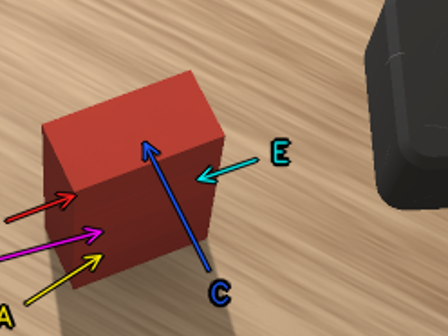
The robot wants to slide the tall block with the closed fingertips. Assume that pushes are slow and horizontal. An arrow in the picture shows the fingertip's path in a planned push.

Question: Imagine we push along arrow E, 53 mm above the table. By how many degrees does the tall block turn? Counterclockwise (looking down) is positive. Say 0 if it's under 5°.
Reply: -14
